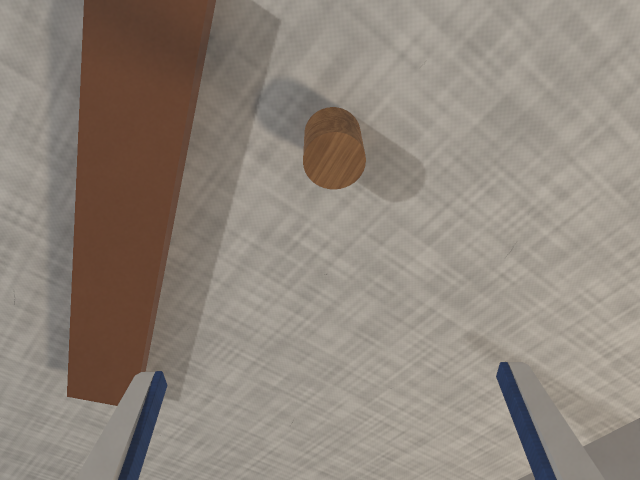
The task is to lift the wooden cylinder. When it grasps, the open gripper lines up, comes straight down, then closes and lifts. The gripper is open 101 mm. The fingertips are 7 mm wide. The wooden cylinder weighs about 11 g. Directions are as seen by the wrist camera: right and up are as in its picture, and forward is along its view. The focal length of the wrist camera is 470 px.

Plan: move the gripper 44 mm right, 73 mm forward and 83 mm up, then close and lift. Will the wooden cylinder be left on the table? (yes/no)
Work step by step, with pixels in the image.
Open fingertips: (312, 150) and (532, 143)
Their height above the table: 18 mm
Way in: a finger hits the wooden cylinder at (308, 168).
Answer: yes

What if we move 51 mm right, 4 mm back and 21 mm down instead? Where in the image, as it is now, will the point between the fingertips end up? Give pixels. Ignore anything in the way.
(503, 448)

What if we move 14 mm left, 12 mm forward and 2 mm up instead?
(286, 356)

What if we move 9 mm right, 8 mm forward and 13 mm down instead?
(356, 404)

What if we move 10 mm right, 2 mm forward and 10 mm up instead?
(363, 340)

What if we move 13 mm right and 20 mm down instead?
(373, 440)

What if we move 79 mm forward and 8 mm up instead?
(326, 308)

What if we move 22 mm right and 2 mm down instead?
(403, 380)

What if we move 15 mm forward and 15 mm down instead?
(329, 406)
